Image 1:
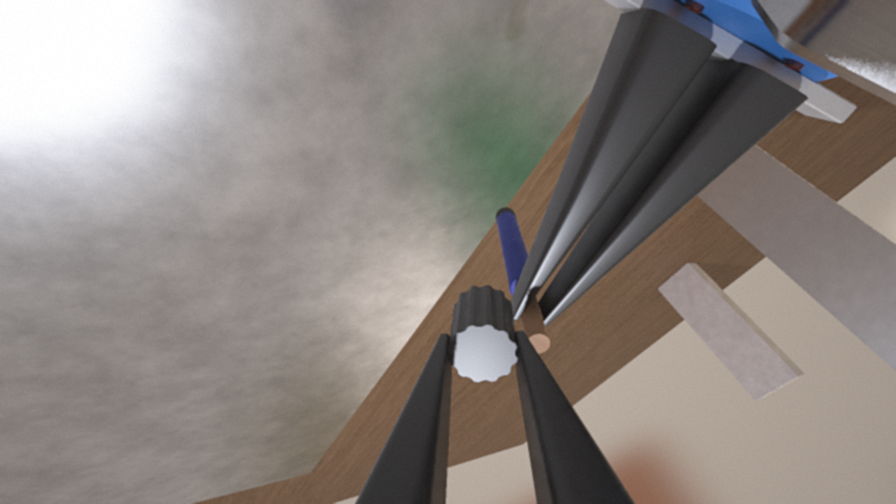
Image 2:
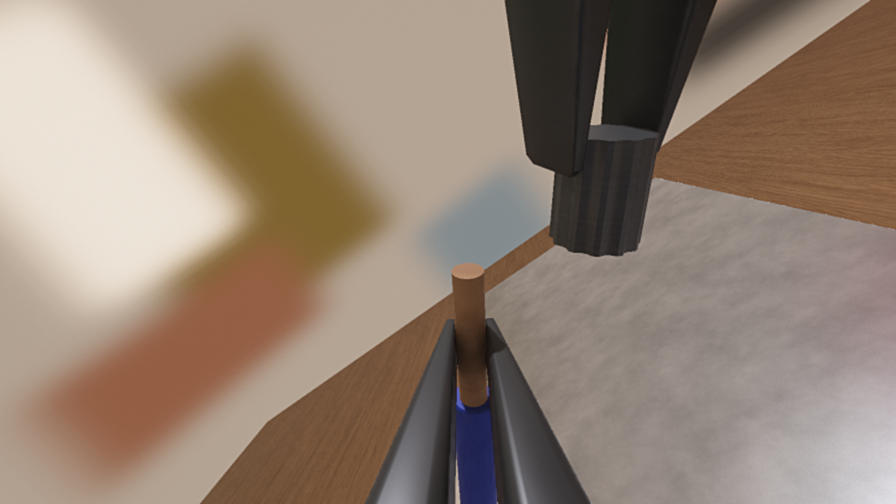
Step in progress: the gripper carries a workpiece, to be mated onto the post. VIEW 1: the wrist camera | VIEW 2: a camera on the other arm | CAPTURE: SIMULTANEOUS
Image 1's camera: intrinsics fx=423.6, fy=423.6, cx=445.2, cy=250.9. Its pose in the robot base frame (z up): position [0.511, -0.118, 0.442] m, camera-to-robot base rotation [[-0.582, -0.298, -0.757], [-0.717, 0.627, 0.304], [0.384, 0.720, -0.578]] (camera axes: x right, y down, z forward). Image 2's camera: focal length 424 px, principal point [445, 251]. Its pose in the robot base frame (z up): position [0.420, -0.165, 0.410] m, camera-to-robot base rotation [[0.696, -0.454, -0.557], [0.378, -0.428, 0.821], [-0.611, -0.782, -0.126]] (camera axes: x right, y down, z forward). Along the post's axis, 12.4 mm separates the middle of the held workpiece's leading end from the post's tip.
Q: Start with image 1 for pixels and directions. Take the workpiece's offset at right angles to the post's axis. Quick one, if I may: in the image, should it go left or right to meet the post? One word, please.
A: right
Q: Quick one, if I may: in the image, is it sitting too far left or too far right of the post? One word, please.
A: left
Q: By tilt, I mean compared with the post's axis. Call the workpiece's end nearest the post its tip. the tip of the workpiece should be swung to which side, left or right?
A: left
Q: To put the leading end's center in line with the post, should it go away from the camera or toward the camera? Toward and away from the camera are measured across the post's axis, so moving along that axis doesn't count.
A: away
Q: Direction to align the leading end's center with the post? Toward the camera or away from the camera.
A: away
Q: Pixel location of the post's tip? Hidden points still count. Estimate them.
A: [538, 343]
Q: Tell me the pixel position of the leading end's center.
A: [483, 310]
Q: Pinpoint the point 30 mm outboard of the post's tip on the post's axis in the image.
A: [553, 400]
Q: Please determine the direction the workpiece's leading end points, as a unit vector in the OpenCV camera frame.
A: [0.09, -0.39, 0.92]
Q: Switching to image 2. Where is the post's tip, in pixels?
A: [467, 270]
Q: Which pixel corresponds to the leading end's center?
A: [593, 238]
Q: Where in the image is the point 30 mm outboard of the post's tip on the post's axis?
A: [462, 158]
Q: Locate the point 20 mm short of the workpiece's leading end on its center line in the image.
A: [605, 149]
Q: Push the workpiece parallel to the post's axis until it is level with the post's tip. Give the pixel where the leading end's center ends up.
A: [588, 285]
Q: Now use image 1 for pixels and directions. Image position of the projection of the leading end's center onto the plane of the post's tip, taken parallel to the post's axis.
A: [481, 292]
